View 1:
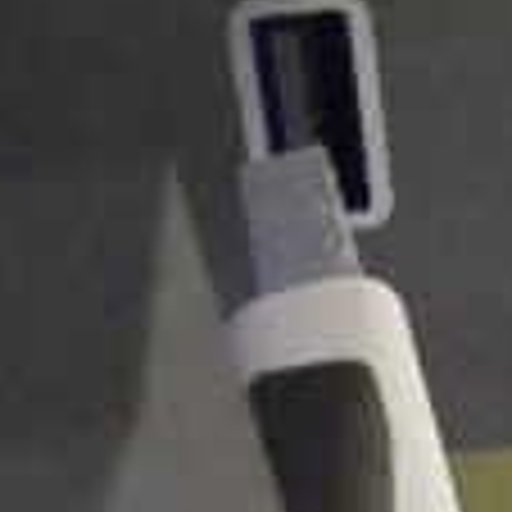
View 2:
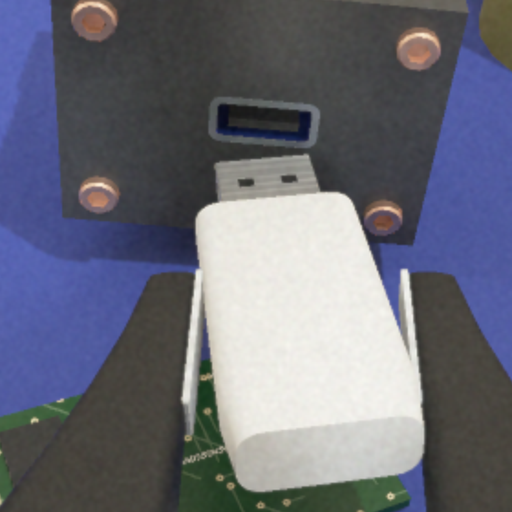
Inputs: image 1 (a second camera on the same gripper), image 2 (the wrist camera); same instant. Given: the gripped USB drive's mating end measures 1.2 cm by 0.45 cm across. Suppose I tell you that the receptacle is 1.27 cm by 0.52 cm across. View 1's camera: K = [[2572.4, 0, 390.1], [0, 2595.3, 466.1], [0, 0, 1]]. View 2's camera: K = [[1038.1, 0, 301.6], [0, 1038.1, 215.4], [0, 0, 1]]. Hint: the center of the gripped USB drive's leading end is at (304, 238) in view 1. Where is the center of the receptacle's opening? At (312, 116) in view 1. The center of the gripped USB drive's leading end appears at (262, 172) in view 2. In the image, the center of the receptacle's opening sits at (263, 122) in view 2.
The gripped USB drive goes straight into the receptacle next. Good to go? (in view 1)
Not yet. Tilt the gripped USB drive's rear end 9 deg left and 7 deg towards the camera, pivoting on its leading end. Turn it 6 deg clockwise, as seen from its rear end. Then slide it straight in.
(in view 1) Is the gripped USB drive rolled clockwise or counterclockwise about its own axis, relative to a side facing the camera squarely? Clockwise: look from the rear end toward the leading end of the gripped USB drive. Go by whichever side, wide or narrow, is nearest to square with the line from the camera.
counterclockwise
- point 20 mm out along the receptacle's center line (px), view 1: (308, 356)
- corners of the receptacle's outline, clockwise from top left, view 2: (217, 102), (312, 111), (308, 142), (215, 134)
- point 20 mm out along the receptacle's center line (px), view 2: (259, 219)
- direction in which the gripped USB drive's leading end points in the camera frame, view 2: [-0.15, -0.54, 0.83]
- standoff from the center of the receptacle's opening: 10.5 mm
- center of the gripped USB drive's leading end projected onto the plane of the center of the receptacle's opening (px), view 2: (264, 124)
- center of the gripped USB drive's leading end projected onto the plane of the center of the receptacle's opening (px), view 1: (306, 119)
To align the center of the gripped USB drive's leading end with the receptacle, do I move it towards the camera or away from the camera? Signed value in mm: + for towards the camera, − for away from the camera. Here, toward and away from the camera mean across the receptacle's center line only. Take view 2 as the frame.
0.3
